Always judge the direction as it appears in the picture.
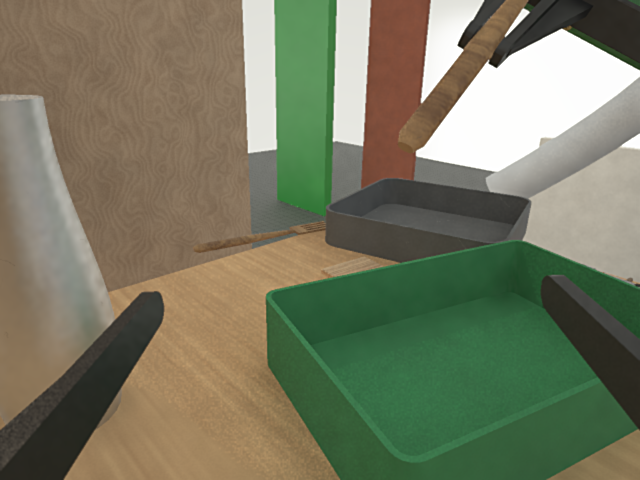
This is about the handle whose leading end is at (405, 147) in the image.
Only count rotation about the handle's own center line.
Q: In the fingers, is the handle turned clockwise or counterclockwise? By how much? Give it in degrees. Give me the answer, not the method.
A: counterclockwise, 14 degrees
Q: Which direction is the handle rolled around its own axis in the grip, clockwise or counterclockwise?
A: counterclockwise
